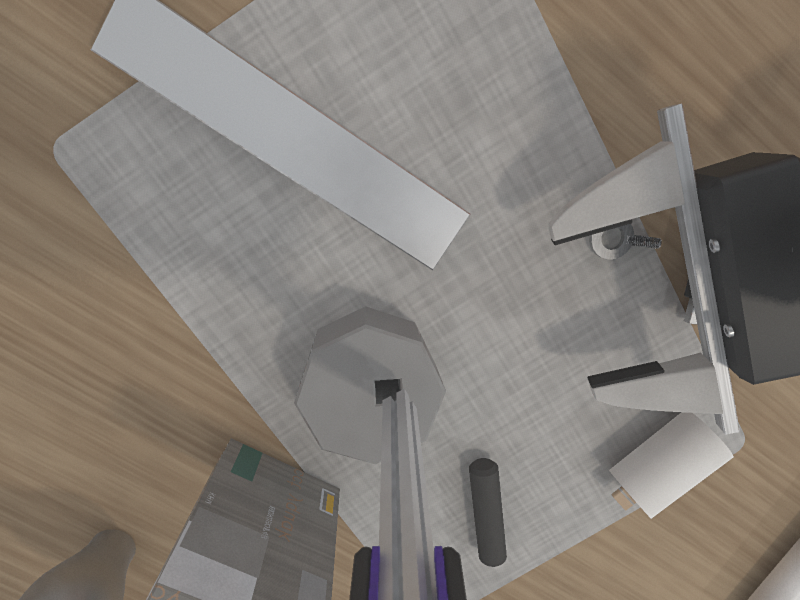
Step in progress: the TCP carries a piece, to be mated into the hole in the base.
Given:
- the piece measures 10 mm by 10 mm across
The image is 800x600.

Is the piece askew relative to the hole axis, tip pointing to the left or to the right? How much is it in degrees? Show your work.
Tip at (399, 404)
50 mm back along its center line: (403, 480)
If it were straight, that would be at (411, 478)
The difference has a component of 8.5 px to the left
At about 3.32 px/mm, that's 8.5 / 3.32 = 2.6 mm
Its back end leans asin(2.6 / 50) = 3° that way, so its tip points to the right
So: 3° right

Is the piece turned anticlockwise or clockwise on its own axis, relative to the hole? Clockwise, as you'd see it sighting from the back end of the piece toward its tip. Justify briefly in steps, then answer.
Across its tip, its midline runs from (389, 410) to (410, 398)
Matched to the hole, that would run from (387, 404) to (412, 403)
So it's rolled about 27° anticlockwise
So: Anticlockwise

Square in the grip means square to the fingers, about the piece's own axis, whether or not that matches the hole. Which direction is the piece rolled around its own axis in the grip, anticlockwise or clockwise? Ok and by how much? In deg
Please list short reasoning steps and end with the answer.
Across its tip, its midline runs from (389, 410) to (410, 398)
Square in the fingers, that would run from (387, 404) to (412, 404)
So it's rolled about 30° anticlockwise
So: 30° anticlockwise

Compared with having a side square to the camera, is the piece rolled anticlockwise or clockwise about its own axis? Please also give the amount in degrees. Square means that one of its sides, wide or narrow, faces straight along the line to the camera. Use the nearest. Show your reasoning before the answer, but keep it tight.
Across its tip, its midline runs from (389, 410) to (410, 398)
Square to the camera, that would run from (387, 404) to (412, 403)
So it's rolled about 27° anticlockwise
So: 27° anticlockwise

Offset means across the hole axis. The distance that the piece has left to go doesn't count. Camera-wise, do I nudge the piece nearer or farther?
nearer

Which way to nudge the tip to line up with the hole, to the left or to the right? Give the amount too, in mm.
4.0 mm left

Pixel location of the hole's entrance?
(388, 392)

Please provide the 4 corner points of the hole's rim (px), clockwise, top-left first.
(374, 381), (400, 379), (401, 402), (376, 404)

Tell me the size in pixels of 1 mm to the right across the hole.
2.4

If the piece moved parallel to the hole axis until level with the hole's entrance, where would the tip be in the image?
(398, 394)
